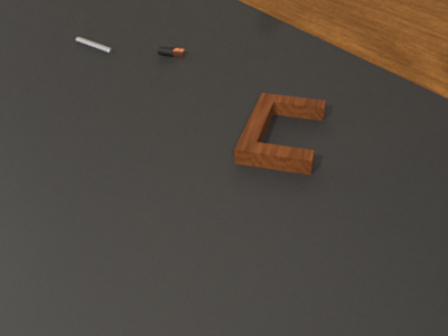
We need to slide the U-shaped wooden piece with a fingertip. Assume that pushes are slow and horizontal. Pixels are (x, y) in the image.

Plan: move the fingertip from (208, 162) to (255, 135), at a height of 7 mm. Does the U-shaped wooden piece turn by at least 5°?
Yes.
